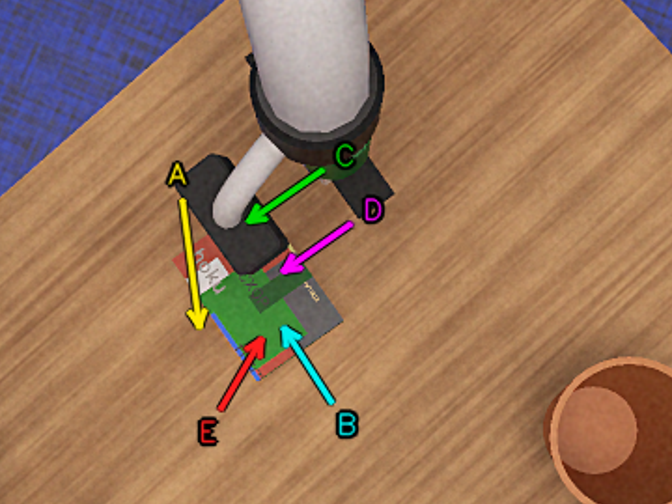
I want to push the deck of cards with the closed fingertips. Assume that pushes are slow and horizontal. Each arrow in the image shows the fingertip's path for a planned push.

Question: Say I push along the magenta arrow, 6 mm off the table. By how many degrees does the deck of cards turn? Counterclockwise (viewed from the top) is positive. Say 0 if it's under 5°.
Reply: 0
